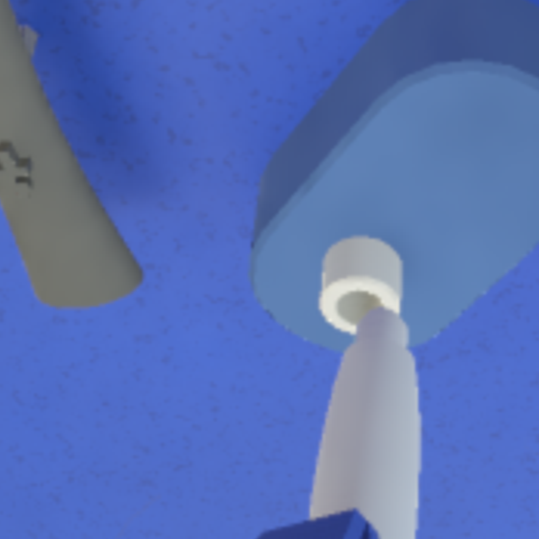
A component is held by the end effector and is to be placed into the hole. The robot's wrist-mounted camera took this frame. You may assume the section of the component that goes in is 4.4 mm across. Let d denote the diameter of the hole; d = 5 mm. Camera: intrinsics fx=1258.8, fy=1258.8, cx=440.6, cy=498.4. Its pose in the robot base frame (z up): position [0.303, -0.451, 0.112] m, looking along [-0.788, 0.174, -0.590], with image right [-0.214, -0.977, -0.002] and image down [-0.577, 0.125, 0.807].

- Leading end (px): (383, 319)
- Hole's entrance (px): (360, 308)
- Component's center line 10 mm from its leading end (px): (374, 405)
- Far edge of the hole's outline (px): (359, 325)
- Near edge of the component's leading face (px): (383, 307)
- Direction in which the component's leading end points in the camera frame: [0.04, -0.79, 0.61]
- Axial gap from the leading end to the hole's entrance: 15 mm
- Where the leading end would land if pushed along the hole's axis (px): (387, 201)
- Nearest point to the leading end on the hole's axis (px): (353, 424)
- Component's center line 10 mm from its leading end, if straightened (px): (379, 407)
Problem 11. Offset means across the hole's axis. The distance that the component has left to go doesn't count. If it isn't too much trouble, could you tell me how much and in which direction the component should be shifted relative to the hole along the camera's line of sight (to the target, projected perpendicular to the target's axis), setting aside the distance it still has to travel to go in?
14 mm away from the camera
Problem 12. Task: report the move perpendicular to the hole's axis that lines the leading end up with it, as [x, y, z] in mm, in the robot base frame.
[-13.1, 6.3, 0.0]
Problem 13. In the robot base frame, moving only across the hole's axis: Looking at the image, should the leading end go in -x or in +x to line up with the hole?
-x
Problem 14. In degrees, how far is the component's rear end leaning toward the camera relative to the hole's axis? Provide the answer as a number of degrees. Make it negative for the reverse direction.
1.4
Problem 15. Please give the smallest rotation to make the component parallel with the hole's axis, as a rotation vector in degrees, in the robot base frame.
[2, -2, 0]
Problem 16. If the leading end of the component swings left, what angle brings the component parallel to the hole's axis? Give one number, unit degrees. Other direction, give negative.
2.5
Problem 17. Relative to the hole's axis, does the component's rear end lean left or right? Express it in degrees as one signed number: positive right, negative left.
-2.5
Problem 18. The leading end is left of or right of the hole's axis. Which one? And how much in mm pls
2 mm right
